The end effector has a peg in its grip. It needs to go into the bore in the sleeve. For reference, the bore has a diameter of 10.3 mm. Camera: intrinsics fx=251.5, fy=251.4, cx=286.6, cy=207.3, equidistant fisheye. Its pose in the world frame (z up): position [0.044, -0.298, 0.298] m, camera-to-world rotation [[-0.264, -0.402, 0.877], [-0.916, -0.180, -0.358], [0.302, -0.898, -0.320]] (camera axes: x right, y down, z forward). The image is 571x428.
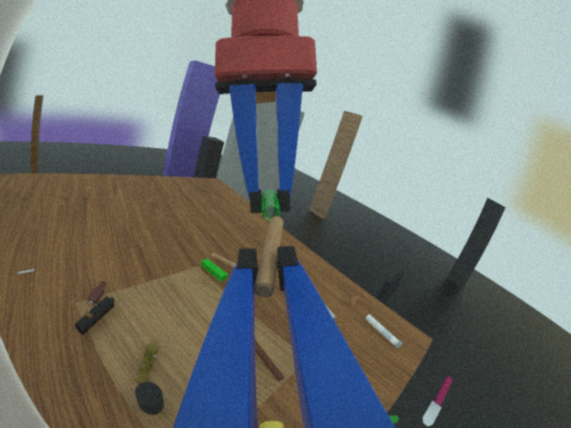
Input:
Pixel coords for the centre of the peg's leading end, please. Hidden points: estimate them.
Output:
x=276, y=221
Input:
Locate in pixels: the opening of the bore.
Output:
x=271, y=213
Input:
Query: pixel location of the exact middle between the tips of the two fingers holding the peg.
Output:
x=267, y=260
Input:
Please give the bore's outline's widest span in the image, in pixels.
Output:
13
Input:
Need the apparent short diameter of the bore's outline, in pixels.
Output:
12
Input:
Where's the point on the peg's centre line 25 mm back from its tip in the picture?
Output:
x=273, y=237
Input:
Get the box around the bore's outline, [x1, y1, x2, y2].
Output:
[264, 207, 277, 219]
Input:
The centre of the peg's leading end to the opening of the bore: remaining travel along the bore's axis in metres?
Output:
0.0060 m
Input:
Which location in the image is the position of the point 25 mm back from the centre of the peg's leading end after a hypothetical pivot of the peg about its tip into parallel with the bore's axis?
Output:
x=279, y=237
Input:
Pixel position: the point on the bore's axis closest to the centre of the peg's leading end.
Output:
x=271, y=216
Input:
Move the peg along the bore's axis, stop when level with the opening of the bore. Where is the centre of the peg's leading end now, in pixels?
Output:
x=276, y=218
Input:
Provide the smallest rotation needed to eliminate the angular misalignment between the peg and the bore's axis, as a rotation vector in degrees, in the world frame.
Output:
[0, 2, 8]
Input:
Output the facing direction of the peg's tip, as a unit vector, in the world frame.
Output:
[0.95, -0.30, 0.06]
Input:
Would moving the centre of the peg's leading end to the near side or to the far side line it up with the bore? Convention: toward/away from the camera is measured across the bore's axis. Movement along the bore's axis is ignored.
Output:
Near side
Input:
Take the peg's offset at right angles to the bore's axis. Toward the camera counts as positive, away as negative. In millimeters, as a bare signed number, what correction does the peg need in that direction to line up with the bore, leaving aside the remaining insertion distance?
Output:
4.8
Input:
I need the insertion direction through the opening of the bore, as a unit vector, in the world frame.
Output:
[0.99, -0.17, 0.01]
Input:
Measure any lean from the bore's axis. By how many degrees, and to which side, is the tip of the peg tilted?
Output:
8° to the right
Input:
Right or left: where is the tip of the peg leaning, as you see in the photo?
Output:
right
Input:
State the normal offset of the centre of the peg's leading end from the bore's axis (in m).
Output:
0.0060
